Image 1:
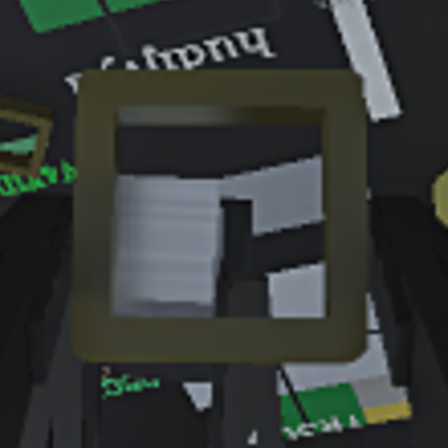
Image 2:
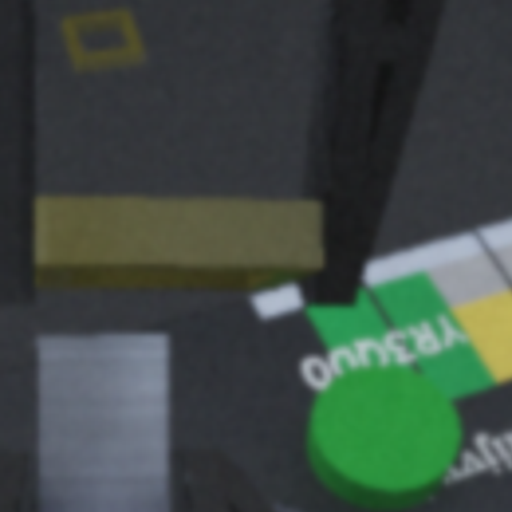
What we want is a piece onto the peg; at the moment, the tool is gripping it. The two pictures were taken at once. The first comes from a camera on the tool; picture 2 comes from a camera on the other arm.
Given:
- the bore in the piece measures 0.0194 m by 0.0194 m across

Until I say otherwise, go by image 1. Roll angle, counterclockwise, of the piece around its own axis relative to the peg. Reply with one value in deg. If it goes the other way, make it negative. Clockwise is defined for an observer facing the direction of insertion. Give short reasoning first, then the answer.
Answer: Across its leading end, its midline runs from (80, 222) to (360, 223)
Matched to the peg, that would run from (80, 216) to (360, 229)
So it's rolled about 2° counterclockwise
So: +2

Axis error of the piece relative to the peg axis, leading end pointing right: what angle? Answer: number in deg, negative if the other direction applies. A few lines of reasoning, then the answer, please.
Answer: Leading end at (220, 223)
10 mm back along its center line: (220, 202)
If it were straight, that would be at (218, 205)
The difference has a component of 2.0 px right
At about 11.42 px/mm, that's 2.0 / 11.42 = 0.2 mm
Its tail end leans asin(0.2 / 10) = 1° that way, so its leading end points left
So: -1

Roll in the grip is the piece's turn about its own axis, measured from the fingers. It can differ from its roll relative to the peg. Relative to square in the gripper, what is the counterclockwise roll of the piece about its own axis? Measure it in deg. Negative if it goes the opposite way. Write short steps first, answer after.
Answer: Across its leading end, its midline runs from (80, 222) to (360, 223)
Square in the fingers, that would run from (80, 222) to (360, 223)
So it's rolled about 0°
So: 0

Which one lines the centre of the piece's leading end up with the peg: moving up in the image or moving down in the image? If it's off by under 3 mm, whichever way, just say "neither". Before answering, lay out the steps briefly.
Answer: Leading end at (220, 223), peg at (153, 238)
Gap along the axis ≈ 5.6 mm
Pushed straight on, it lands at (221, 231)
Its miss has a component of 6.0 px up in the image
Scale that way ≈ 10.04 px/mm
Offset = 6.0 / 10.04 = 0.6 mm
So: neither

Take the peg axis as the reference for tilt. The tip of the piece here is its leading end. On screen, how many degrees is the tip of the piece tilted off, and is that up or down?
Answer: 2°, down

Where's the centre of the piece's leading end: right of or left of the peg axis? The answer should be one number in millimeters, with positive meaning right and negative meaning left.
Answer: +6.7

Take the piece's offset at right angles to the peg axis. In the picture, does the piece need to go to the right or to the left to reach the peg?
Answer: It needs to go to the left.

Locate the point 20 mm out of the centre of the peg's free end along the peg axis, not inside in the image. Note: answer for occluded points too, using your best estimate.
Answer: (139, 204)

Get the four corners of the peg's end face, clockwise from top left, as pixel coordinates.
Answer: (95, 174), (218, 180), (212, 303), (87, 296)

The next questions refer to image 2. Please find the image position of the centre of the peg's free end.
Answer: (102, 336)

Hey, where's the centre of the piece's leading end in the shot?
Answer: (168, 280)

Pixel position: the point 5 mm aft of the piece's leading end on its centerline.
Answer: (168, 230)

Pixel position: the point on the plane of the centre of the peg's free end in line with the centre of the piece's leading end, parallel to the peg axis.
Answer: (168, 335)
